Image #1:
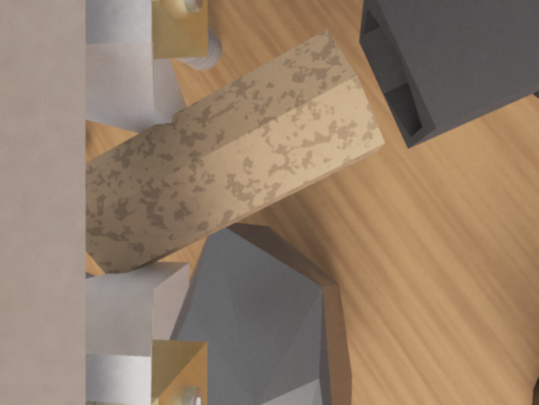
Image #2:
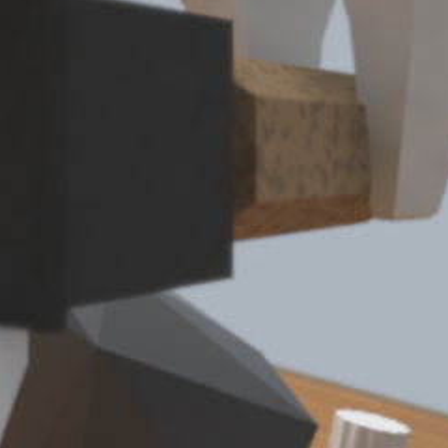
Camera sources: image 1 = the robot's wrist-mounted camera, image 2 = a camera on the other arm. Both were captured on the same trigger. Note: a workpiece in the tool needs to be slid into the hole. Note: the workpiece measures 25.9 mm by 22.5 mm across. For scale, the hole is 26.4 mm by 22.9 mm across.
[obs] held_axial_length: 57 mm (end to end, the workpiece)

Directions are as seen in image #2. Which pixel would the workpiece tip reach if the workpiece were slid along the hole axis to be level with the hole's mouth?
[145, 149]

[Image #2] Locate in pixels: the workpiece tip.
[181, 149]

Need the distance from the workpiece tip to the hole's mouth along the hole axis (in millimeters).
7.2

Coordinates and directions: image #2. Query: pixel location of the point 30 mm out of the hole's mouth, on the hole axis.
[275, 149]

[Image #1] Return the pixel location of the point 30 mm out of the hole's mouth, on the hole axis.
[246, 145]

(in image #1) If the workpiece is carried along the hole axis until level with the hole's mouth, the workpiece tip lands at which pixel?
[390, 77]

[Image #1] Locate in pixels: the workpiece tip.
[354, 94]

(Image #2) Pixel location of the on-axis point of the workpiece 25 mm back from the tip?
[276, 149]

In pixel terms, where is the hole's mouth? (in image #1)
[390, 77]

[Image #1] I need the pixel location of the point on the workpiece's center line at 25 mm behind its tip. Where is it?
[239, 154]

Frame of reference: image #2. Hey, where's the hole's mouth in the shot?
[145, 149]

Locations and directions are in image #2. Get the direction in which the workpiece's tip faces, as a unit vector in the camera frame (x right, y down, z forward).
[-0.55, 0.00, -0.83]

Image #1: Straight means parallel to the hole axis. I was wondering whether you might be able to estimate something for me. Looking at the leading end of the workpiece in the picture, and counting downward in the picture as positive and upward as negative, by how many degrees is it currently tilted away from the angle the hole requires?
-2°

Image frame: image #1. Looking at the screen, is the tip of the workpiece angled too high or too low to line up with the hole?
Too high

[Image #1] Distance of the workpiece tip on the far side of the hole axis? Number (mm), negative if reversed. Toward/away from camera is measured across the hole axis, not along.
0.0

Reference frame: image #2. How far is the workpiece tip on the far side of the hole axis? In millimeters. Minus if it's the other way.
0.0
